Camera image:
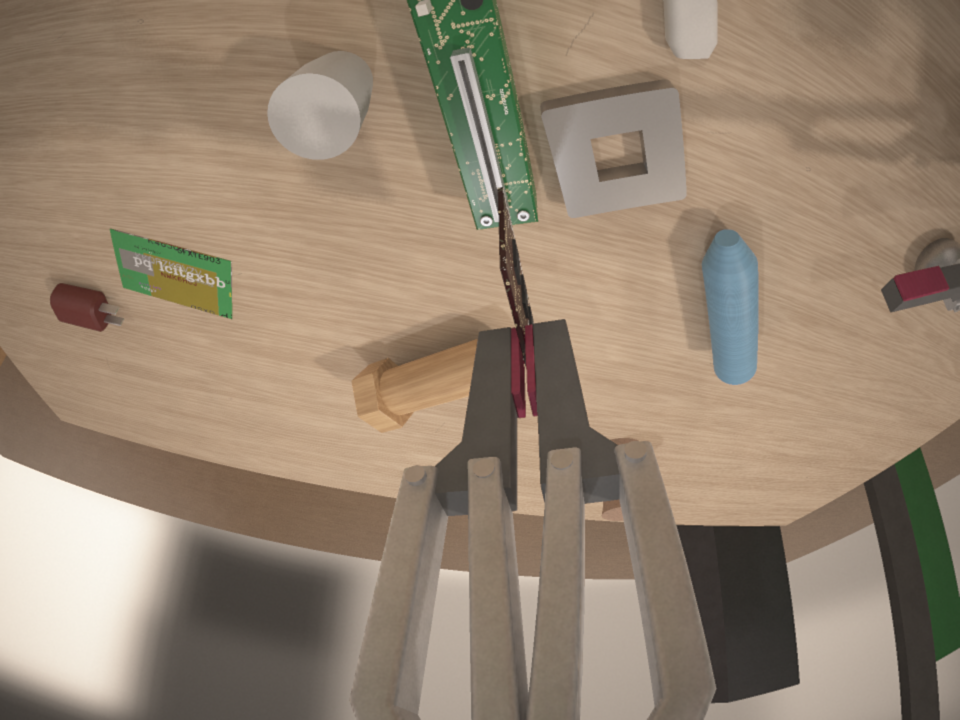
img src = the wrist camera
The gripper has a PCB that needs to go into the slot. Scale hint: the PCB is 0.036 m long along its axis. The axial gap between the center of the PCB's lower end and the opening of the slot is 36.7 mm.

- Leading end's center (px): (519, 269)
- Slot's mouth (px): (483, 145)
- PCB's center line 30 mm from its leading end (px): (524, 338)
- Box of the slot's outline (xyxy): [458, 61, 503, 216]
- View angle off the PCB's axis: 41 degrees
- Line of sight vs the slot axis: 28 degrees
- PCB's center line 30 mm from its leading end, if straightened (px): (520, 340)
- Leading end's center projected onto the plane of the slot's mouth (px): (518, 205)
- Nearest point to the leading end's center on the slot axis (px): (478, 203)
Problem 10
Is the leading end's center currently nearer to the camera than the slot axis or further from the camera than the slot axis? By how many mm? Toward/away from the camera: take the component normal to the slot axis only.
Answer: Further, 26 mm
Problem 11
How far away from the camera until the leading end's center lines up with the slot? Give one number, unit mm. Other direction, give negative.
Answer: -26
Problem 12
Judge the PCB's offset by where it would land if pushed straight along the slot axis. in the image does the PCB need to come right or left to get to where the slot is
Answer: left
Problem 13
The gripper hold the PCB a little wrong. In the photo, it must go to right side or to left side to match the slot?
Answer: Left side
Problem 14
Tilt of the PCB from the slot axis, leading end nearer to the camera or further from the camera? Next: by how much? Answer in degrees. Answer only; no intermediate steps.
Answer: Further, 1 degree
